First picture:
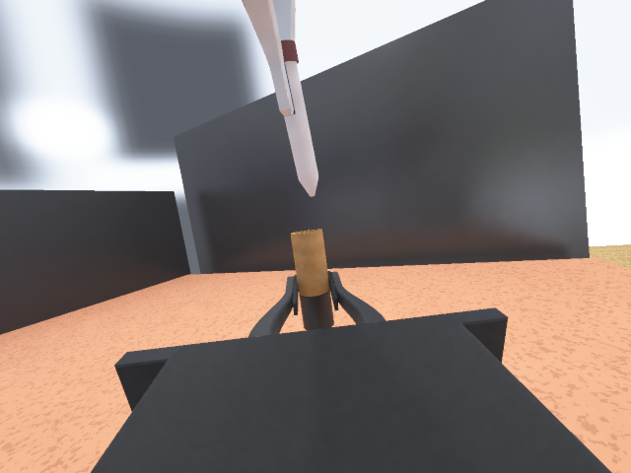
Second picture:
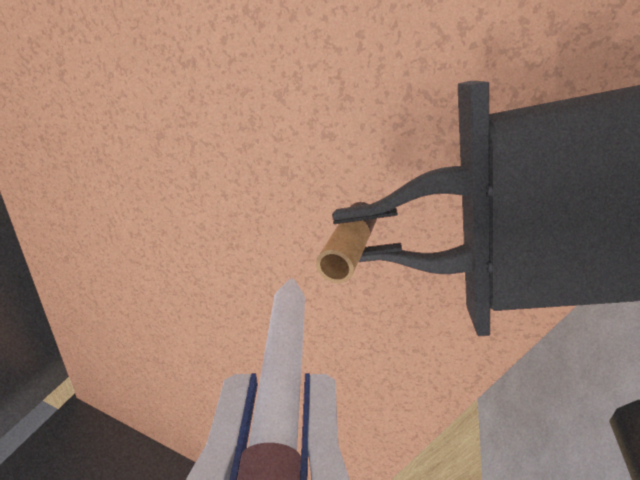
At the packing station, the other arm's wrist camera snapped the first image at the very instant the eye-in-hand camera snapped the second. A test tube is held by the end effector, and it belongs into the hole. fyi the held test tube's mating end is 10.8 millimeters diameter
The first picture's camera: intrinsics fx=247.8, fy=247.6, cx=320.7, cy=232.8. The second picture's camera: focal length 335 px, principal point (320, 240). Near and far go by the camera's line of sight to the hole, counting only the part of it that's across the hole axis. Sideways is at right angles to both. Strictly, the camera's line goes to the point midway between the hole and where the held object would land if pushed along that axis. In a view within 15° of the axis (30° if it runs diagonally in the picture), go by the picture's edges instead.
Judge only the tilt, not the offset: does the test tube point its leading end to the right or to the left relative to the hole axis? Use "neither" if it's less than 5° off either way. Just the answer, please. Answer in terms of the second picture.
left
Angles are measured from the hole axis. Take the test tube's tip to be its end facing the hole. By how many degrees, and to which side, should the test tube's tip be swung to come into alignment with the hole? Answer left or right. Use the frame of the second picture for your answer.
18 degrees, right
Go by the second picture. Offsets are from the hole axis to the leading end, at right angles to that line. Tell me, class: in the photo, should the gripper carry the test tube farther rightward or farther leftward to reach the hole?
It should carry it farther rightward.
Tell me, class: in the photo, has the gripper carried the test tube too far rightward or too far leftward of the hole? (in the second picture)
It has carried it too far leftward.
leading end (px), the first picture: (312, 195)
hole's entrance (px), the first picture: (306, 231)
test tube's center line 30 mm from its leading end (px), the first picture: (300, 137)
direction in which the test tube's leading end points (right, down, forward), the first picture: [0.19, 0.90, 0.40]
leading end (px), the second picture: (291, 281)
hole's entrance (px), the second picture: (334, 267)
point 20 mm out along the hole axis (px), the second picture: (318, 297)
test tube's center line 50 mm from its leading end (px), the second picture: (277, 410)
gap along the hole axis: 18.2 mm
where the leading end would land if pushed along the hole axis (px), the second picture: (309, 255)
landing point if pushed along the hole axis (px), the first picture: (316, 228)
